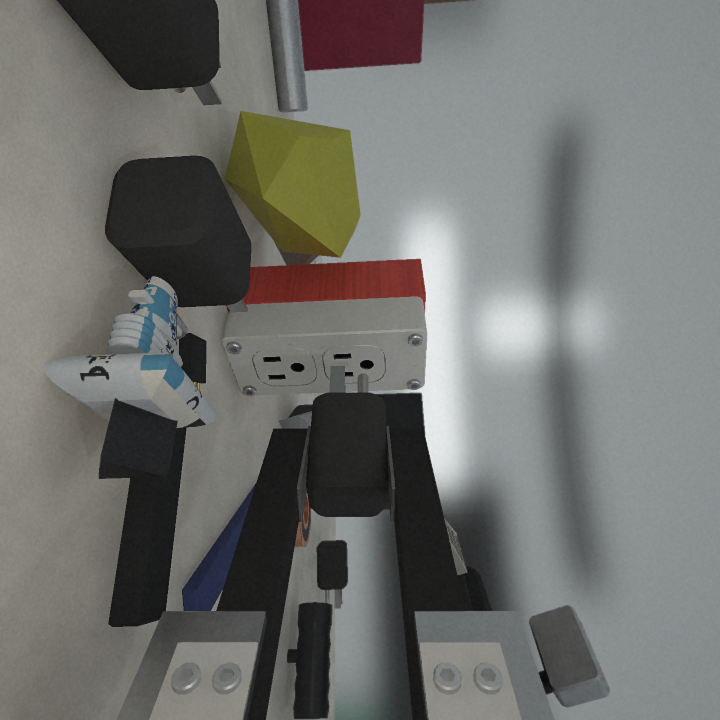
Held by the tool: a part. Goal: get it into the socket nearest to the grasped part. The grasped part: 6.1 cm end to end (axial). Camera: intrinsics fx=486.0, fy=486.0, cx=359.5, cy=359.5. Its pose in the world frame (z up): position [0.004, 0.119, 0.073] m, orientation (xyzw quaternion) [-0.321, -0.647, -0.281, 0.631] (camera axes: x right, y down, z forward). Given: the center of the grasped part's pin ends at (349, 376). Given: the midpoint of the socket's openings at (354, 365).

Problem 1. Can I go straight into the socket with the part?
No. Turn the part 3.5° counterclockwise, as seen from its back end. Move the part 2.0 mm right and 5.2 mm away from the camera. Then push it straight in.

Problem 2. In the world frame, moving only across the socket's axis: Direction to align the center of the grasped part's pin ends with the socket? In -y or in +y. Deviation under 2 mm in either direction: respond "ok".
+y

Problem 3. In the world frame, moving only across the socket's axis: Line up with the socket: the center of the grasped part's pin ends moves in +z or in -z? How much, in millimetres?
1.5 mm +z

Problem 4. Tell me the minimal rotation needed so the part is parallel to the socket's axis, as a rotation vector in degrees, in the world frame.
[0, 0, 0]
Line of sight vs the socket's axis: 48.0°
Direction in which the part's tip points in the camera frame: [0.00, -0.74, 0.68]
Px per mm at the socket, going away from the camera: 1.4
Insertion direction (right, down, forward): [0.00, -0.74, 0.68]
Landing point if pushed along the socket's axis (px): (350, 357)
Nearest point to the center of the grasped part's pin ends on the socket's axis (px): (354, 383)
